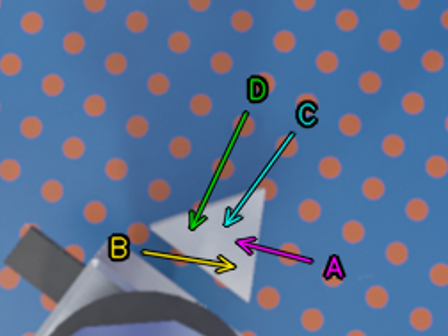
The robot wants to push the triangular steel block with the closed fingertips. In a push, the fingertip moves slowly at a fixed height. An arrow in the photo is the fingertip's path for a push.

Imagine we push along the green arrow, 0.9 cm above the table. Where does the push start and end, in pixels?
From (246, 113) to (192, 227)

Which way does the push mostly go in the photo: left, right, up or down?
down

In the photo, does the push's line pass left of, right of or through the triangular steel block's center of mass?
Left of it

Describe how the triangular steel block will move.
It slides, and turns counterclockwise by about 25° (seen from above).
